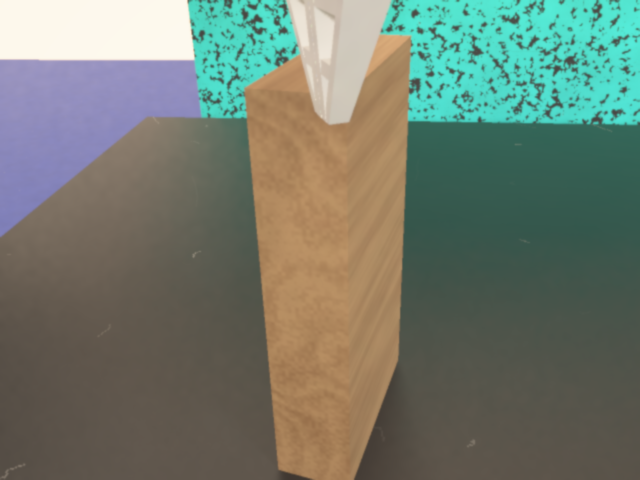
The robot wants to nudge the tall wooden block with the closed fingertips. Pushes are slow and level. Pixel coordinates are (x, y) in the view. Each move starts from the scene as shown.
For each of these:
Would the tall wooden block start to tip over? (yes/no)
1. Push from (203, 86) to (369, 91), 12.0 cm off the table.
yes
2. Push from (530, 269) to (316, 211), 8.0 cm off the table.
yes
